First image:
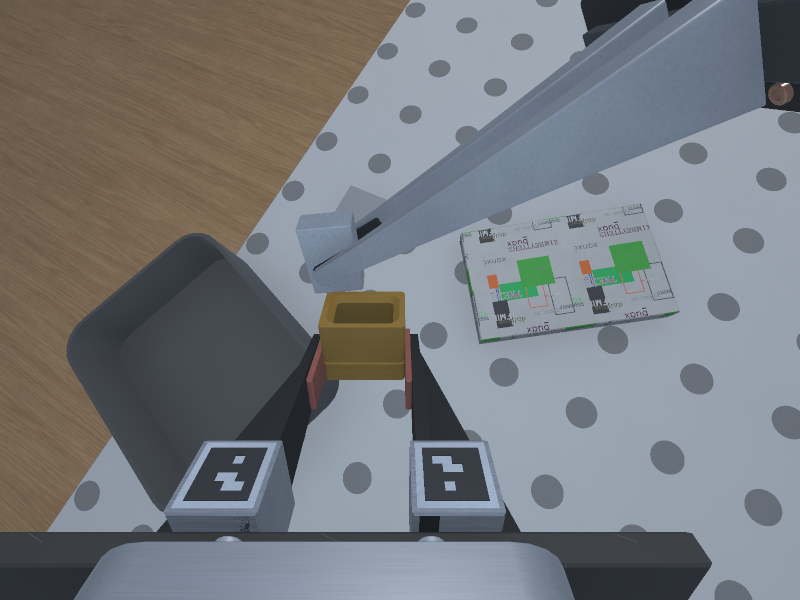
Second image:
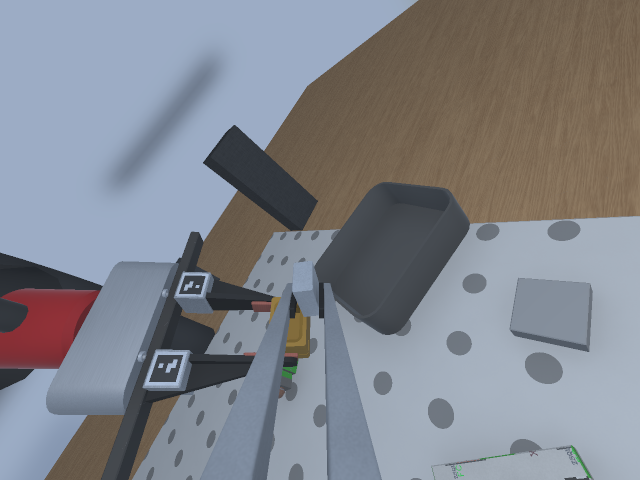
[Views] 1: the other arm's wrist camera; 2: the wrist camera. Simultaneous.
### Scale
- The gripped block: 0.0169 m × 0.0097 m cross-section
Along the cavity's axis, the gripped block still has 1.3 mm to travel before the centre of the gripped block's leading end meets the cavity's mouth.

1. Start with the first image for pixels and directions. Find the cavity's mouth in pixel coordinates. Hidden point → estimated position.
(363, 308)
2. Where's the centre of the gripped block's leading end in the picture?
(340, 283)
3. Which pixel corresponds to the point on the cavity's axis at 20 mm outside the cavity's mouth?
(360, 253)
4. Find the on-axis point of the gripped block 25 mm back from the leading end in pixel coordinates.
(324, 220)
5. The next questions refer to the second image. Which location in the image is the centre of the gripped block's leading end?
(312, 301)
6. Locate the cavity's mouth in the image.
(287, 320)
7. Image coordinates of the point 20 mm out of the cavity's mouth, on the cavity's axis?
(281, 304)
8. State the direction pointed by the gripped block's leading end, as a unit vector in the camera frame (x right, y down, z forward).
[0.17, 0.66, 0.73]
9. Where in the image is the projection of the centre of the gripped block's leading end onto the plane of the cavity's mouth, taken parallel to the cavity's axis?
(312, 302)
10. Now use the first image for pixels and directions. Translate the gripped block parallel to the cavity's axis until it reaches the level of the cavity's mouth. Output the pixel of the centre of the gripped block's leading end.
(340, 286)
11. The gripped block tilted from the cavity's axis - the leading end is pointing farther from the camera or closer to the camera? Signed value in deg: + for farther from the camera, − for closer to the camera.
6
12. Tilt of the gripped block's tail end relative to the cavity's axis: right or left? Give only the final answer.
Left
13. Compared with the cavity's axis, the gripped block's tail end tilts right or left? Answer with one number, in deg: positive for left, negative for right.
6
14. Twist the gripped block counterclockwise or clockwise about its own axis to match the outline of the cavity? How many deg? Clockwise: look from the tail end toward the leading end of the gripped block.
Clockwise, 1°
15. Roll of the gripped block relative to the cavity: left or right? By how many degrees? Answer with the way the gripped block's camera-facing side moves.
Right, 1°
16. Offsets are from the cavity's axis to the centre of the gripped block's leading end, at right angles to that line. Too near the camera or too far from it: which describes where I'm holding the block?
Too far from it.
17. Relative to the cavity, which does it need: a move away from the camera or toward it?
toward
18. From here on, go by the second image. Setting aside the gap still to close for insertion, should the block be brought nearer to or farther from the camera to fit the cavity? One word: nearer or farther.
nearer
